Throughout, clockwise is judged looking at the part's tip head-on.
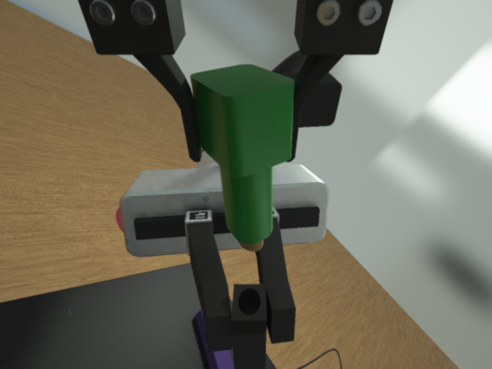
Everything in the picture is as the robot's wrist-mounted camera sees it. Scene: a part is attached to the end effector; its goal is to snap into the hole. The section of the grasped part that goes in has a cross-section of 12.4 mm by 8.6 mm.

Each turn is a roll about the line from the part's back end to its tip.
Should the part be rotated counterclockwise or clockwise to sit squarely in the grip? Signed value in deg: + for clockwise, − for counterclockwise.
-32
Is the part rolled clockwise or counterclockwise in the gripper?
clockwise
